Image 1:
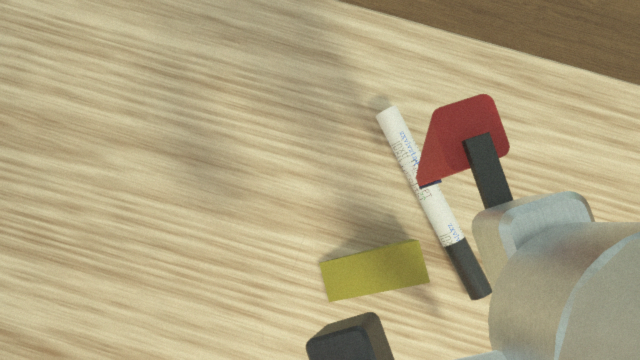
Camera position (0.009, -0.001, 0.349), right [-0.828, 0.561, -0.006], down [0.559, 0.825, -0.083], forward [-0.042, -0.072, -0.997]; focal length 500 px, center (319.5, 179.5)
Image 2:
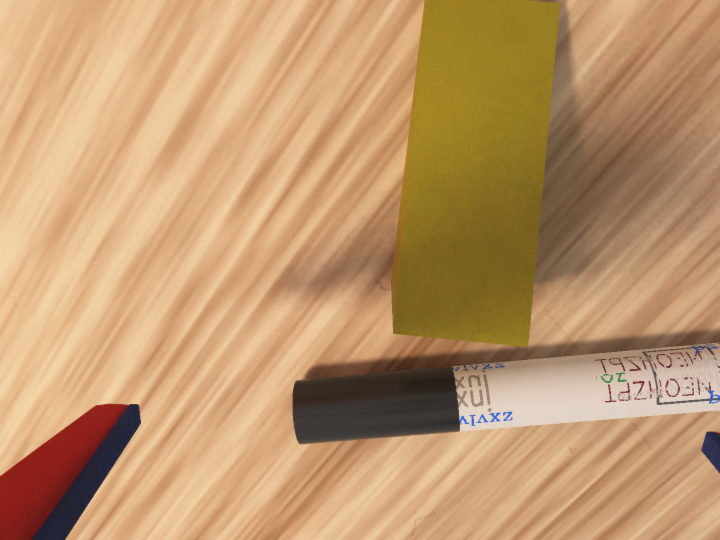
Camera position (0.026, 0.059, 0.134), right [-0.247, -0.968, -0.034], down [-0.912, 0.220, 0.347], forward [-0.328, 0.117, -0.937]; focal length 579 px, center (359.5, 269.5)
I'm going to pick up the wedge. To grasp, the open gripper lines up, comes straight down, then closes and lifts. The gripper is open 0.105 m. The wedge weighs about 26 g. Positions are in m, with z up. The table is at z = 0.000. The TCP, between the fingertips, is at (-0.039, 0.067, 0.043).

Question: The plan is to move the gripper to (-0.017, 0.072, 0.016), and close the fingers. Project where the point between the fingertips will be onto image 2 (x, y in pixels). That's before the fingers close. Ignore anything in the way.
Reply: (371, 275)

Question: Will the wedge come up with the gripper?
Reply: Yes.
